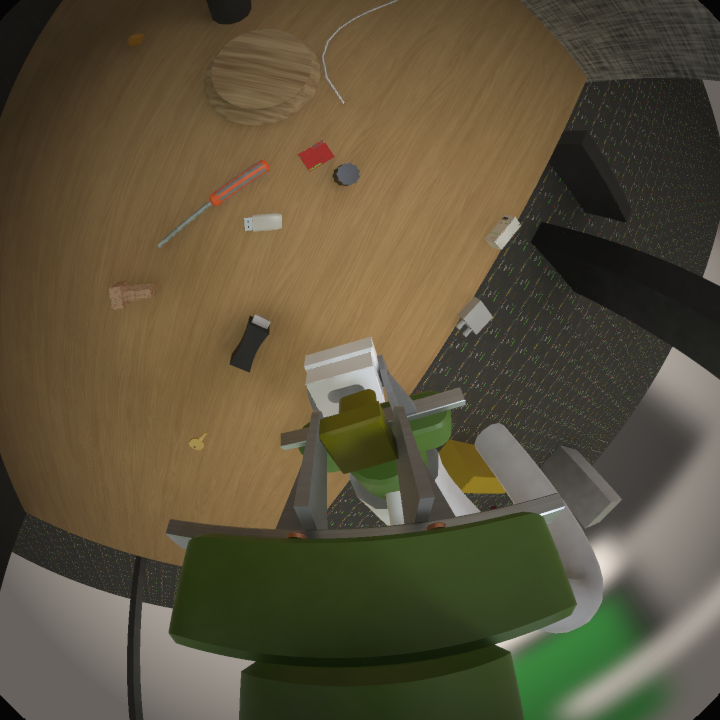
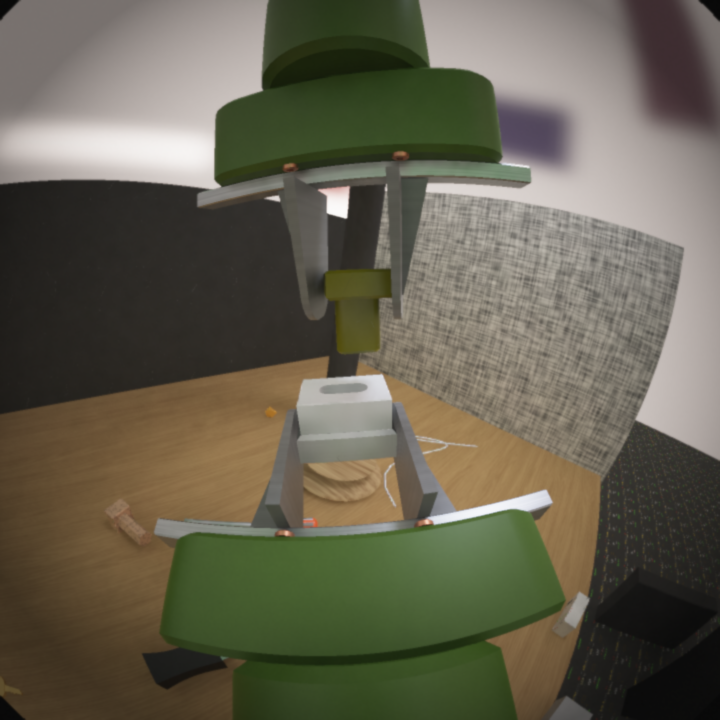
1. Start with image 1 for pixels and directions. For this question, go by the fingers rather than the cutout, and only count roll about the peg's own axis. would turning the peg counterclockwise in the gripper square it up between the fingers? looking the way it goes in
no

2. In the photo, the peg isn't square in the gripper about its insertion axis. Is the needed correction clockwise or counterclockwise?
Clockwise

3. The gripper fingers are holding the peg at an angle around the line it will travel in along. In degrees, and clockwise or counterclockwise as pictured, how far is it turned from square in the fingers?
18 degrees, counterclockwise

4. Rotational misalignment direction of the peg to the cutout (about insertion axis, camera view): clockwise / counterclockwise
counterclockwise

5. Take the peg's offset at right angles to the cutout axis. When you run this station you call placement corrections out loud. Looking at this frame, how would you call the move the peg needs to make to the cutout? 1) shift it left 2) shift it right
1

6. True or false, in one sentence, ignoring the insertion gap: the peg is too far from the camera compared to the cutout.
False, it is not too far from the camera.

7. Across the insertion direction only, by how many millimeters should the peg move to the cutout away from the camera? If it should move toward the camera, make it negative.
+7.3 mm

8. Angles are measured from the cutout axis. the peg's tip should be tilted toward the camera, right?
yes

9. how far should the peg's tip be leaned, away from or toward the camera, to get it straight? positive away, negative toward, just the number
-3°

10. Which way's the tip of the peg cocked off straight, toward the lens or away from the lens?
Away
